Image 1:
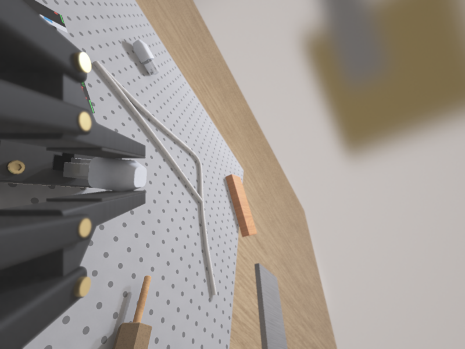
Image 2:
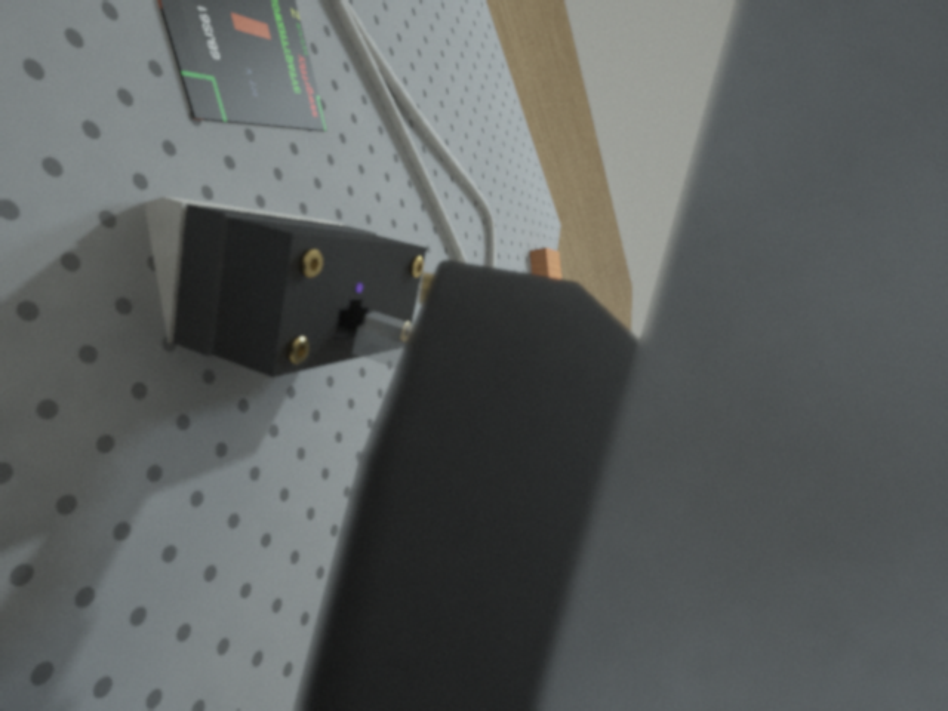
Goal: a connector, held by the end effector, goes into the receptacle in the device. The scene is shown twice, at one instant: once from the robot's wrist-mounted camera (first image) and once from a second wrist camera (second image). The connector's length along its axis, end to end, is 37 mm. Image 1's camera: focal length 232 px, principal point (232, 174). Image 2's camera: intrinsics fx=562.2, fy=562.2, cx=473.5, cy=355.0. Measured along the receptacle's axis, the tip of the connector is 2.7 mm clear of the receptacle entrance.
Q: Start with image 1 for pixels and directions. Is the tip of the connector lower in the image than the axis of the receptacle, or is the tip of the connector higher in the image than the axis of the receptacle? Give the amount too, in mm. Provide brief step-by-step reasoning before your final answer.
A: Tip at (74, 169), receptacle at (67, 164)
Gap along the axis ≈ 2.7 mm
Pushed straight in, it lands at (71, 169)
Its miss has a component of 5.5 px toward the bottom of the picture
Scale that way ≈ 2.05 px/mm
Offset = 5.5 / 2.05 = 2.7 mm
Final answer: Lower, 2.7 mm

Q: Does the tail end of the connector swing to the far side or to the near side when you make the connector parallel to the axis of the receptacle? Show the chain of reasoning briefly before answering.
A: Tip at (74, 169)
30 mm back along its center line: (127, 175)
If it were straight, that would be at (118, 168)
The difference has a component of 9.7 px to the far side
At about 1.89 px/mm, that's 9.7 / 1.89 = 5.1 mm
Its tail end leans asin(5.1 / 30) = 10° that way, so its tip points to the near side
Final answer: Near side

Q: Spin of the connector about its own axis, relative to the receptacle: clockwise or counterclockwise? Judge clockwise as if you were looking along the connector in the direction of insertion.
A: Counterclockwise

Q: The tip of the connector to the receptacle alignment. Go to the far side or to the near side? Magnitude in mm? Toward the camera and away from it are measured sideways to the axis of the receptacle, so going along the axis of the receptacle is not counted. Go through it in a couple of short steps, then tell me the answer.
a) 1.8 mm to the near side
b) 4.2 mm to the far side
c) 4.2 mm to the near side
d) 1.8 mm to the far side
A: Image 1: tip at (74, 169), receptacle at (67, 164)
Image 2: tip at (364, 334), receptacle at (352, 322)
Let g be the gap along the axis, d the offset away from image 1's camera, and s the offset downward in image 1
s ≈ 2.7 mm
In image 1 it looks 2.8 mm out along the axis: 0.5 g + 0.86 d - 0.02 s = 2.8
In image 2 it looks 3.7 mm out along the axis: 0.84 g + 0.49 d + 0.22 s = 3.7
Solving: g = 2.7 mm, d = 1.8 mm
Final answer: a

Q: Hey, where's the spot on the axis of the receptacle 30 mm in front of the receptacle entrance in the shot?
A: (110, 162)

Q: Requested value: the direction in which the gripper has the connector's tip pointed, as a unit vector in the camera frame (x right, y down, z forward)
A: [-0.97, -0.10, 0.24]

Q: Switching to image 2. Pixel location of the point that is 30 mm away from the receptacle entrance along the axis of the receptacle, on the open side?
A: (463, 357)

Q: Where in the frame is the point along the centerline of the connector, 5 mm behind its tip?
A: (383, 340)

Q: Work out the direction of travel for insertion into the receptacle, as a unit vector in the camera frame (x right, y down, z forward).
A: [-0.90, -0.28, 0.34]

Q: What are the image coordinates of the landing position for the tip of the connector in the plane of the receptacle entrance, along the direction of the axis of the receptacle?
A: (355, 331)
